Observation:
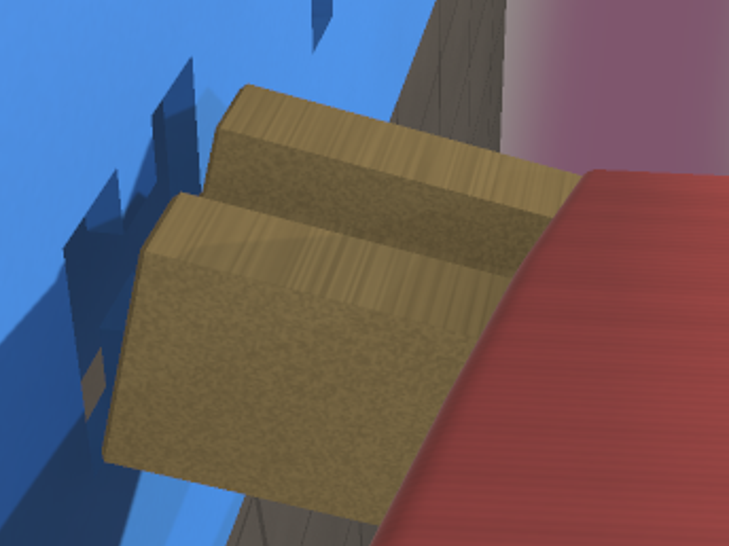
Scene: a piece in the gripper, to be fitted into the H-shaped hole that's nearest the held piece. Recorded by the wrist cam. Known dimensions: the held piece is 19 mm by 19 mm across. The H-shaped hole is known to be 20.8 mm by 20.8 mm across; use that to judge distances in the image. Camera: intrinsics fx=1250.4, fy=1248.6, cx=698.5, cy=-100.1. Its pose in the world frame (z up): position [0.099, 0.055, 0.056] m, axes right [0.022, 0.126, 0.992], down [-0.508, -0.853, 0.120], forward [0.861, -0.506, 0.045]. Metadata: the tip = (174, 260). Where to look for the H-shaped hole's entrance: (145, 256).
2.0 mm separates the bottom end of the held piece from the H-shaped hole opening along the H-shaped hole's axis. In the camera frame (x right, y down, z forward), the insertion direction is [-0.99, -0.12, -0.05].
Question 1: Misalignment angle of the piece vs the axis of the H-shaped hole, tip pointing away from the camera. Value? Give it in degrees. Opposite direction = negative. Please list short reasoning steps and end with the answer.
If it were straight, the piece would be seen about 73° from end-on
It's seen about 80° from end-on
Its back end leans 80 - 73 = 7° further from the camera, so its tip points nearer to the camera
Answer: -7

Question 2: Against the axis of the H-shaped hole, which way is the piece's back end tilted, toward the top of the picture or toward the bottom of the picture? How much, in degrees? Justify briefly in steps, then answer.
Tip at (174, 260)
20 mm back along its center line: (445, 330)
If it were straight, that would be at (452, 290)
The difference has a component of 41.0 px toward the bottom of the picture
At about 14.47 px/mm, that's 41.0 / 14.47 = 2.8 mm
Its back end leans asin(2.8 / 20) = 8° that way, so its tip points toward the top of the picture
Answer: 8 deg down

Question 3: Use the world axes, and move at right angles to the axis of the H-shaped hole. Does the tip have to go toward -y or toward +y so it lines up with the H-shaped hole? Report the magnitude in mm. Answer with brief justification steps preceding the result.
Move toward the bottom of the picture ≈ -0.1 mm, along [-0.75, -0.66, 0.00]
Move further from the camera ≈ -0.2 mm, along [0.66, -0.75, 0.00]
y: -0.1 × -0.66 + -0.2 × -0.75 = 0.2 mm
Answer: 0.2 mm +y

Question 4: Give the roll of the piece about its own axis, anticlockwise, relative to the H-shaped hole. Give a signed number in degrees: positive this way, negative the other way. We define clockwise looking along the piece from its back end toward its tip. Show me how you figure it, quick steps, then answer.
Across its tip, its midline runs from (155, 352) to (194, 161)
Matched to the H-shaped hole, that would run from (157, 347) to (192, 165)
So it's rolled about 3° clockwise
Answer: -3

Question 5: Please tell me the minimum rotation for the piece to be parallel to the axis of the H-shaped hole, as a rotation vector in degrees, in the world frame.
[-11, 1, 0]

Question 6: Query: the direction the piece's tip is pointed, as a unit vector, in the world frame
[0.02, 0.19, -0.98]

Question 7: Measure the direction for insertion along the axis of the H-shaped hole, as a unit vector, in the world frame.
[0.00, 0.00, -1.00]

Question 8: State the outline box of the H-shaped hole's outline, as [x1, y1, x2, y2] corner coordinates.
[66, 63, 204, 471]

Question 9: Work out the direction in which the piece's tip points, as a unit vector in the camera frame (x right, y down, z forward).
[-0.95, -0.29, -0.13]

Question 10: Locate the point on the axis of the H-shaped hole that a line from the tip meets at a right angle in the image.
(173, 259)
